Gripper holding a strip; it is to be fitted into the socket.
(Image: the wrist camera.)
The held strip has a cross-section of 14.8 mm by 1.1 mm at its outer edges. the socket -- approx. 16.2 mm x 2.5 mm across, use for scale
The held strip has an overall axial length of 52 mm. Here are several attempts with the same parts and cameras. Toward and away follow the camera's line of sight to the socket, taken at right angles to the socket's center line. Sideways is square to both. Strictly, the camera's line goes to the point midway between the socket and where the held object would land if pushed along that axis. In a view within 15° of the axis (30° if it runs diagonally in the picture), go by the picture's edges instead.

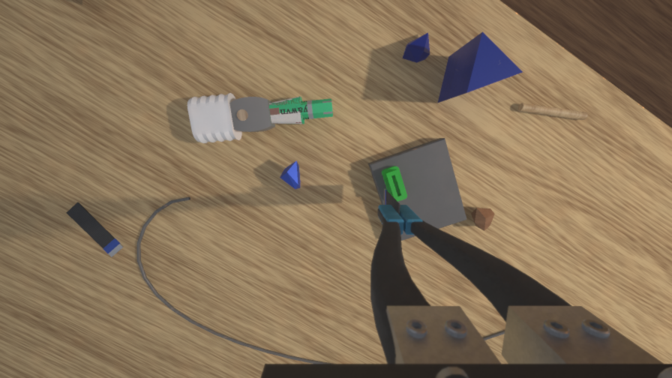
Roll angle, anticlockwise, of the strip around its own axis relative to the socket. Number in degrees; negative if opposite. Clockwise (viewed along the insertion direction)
-19
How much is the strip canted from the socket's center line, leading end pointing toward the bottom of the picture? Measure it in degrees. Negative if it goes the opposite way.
2
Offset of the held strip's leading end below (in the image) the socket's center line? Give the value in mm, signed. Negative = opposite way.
9.2
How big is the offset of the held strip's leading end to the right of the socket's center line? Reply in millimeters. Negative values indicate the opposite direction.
-8.7
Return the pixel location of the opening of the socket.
(396, 185)
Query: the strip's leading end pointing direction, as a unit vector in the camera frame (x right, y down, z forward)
[0.03, -0.16, 0.99]
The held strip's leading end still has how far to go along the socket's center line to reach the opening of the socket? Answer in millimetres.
Unclear from this far: about 0 to 14 mm. A closer look would settle it.

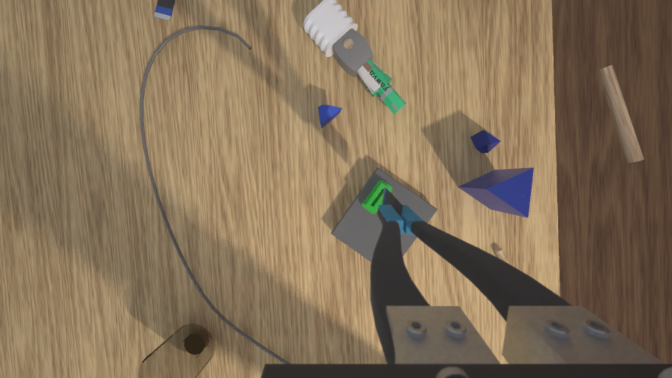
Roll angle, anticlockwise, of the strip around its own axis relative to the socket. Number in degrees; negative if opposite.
27
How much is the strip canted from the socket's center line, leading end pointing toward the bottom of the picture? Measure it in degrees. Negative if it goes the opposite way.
-9
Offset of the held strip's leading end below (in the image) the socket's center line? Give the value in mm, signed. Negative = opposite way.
-1.6
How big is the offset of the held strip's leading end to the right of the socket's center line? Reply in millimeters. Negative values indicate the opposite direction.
2.5
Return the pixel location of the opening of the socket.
(378, 197)
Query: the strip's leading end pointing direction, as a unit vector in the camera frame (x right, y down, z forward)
[0.00, -0.20, 0.98]
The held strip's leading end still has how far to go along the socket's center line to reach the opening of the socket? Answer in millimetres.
Unclear when looking along the axis: about 3 to 25 mm. A look from the side would help.

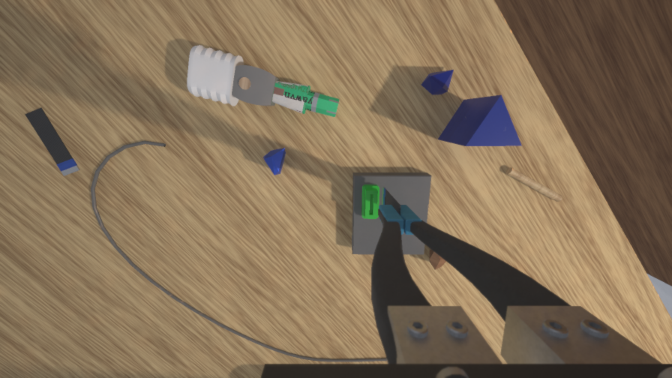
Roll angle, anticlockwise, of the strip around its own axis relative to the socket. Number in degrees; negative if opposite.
0
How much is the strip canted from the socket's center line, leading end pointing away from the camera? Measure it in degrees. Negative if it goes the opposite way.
3
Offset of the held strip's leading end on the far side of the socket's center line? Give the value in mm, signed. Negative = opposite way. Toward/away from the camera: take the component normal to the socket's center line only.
-2.8
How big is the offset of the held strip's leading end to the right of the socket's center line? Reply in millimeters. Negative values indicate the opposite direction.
10.3
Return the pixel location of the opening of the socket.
(371, 204)
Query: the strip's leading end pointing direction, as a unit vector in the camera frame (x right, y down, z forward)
[0.00, -0.20, 0.98]
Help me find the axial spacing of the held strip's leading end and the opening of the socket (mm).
1.7

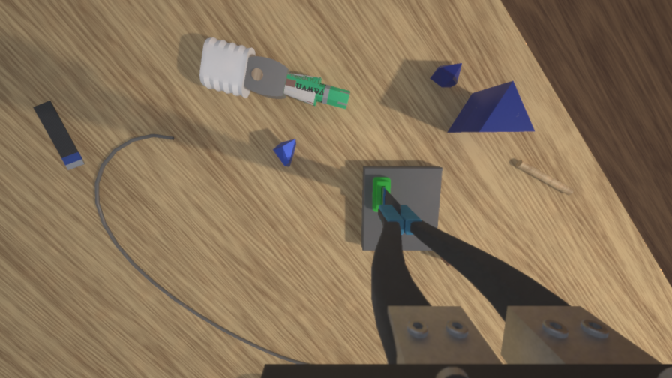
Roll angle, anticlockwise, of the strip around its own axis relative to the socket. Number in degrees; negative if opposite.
0
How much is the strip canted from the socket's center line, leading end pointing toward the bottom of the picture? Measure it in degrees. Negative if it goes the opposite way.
0
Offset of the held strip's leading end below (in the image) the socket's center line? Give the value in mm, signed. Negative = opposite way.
0.0
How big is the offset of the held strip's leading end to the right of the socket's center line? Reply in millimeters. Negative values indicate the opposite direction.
0.0
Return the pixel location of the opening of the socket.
(382, 196)
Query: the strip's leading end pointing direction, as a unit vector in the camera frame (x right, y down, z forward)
[0.00, -0.20, 0.98]
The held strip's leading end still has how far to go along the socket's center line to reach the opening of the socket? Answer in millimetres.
Unclear from this far: about 0 to 12 mm. A closer look would settle it.

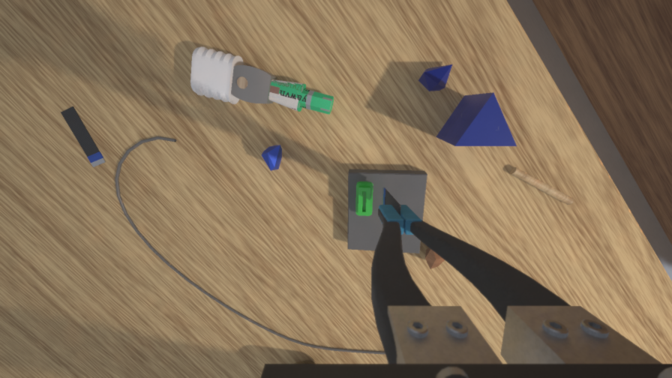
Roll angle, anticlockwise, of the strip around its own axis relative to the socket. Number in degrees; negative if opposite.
0
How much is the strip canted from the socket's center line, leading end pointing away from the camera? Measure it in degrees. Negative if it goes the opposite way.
5
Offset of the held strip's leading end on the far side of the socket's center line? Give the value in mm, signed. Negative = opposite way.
-4.4
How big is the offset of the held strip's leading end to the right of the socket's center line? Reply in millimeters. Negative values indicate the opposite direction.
14.1
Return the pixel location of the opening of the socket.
(364, 201)
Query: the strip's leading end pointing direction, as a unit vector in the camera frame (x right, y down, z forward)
[0.00, -0.20, 0.98]
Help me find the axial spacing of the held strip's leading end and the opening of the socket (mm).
2.2

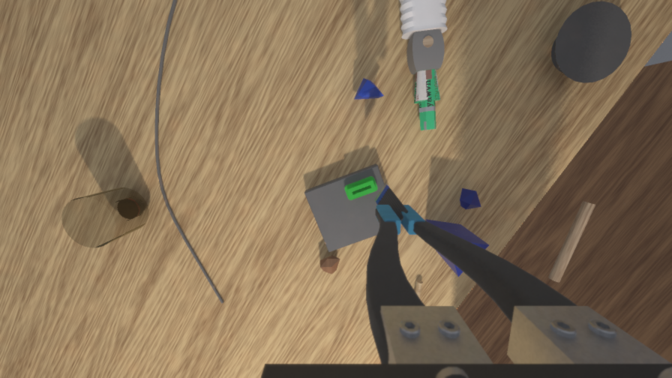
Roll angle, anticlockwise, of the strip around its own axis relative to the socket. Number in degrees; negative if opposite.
39
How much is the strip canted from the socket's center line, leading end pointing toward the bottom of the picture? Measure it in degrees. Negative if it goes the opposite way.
-7
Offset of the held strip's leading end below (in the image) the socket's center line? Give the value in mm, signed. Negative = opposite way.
-3.9
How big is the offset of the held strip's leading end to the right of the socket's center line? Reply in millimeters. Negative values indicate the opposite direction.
11.4
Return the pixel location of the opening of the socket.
(361, 189)
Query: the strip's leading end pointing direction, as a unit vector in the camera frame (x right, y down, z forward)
[-0.05, -0.31, 0.95]
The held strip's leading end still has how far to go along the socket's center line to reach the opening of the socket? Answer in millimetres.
Unclear when looking along the axis: about 14 to 37 mm. A look from the side would help.
